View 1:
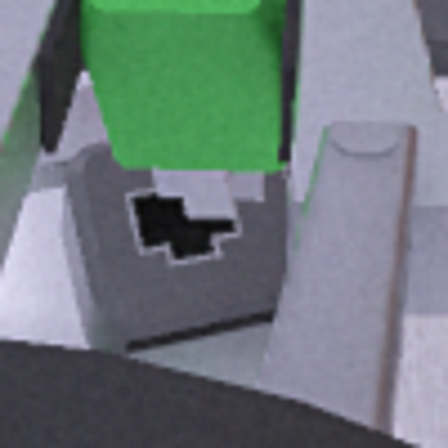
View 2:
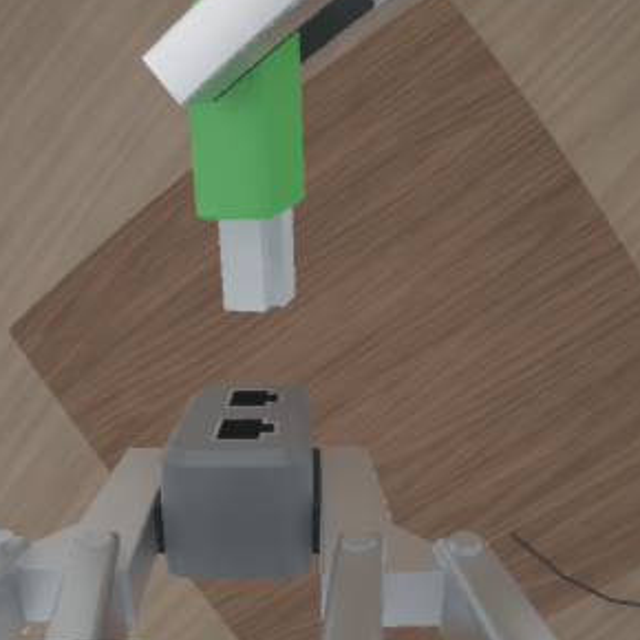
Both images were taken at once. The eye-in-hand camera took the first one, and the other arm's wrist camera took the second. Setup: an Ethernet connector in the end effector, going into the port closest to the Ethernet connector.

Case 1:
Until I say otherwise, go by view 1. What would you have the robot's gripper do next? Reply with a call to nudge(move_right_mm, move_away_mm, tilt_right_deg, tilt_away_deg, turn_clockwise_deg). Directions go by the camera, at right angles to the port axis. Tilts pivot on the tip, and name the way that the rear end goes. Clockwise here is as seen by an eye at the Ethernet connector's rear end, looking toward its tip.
nudge(-1.9, 2.6, 10, 3, -17)
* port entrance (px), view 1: x=183, y=214
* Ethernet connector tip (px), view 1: x=212, y=172
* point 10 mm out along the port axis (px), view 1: x=191, y=184
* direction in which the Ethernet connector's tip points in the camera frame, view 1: [0.01, 0.44, 0.90]
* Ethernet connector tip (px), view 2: x=257, y=300
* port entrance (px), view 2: x=240, y=428
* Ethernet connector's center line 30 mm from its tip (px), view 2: x=247, y=112
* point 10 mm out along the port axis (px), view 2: x=238, y=369
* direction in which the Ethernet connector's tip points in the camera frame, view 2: [0.03, 0.86, 0.51]
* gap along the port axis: 21.3 mm
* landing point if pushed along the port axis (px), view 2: x=259, y=427
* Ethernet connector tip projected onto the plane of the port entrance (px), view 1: x=193, y=237
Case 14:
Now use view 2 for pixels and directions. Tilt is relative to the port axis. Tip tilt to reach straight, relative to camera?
10° toward the camera.
